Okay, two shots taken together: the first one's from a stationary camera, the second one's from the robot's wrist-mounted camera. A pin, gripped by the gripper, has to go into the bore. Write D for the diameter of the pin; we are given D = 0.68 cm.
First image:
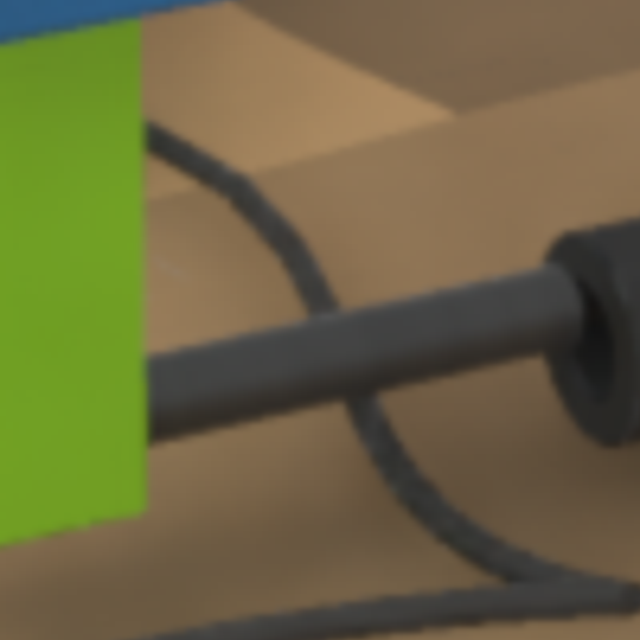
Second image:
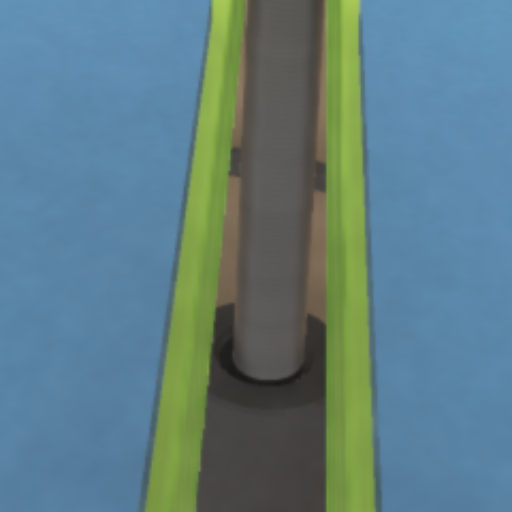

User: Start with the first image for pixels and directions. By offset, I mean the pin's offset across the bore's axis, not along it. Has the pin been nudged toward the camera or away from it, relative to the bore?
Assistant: Toward it
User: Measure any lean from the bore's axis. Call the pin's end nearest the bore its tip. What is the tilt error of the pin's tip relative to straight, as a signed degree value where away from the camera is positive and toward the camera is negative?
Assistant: +4.9°
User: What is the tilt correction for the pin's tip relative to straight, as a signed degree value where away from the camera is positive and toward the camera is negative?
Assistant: -4.9°
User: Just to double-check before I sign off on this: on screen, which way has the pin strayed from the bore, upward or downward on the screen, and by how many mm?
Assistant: Upward, 3 mm
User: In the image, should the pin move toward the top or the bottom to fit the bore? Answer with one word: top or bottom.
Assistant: bottom
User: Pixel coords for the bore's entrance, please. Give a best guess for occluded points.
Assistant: [585, 340]
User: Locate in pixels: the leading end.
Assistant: [558, 307]
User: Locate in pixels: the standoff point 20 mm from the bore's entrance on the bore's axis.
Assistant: [351, 390]
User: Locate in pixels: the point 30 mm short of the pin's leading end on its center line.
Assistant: [217, 385]
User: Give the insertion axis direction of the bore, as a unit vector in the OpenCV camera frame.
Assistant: [0.95, -0.19, 0.26]
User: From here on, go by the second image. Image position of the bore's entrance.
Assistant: [264, 352]
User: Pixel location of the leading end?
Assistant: [268, 356]
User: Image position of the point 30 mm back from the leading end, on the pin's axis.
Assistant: [282, 83]
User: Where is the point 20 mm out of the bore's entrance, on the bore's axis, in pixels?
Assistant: [290, 178]
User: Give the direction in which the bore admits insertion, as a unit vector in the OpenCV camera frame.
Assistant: [-0.15, 0.92, 0.36]
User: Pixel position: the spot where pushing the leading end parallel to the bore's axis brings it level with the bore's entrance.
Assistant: [265, 374]
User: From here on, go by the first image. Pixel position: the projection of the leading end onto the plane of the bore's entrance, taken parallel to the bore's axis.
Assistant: [584, 301]
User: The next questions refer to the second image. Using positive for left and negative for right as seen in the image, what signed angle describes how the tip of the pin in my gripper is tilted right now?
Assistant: -4.6°
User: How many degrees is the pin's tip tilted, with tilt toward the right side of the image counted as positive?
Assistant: 4.6°
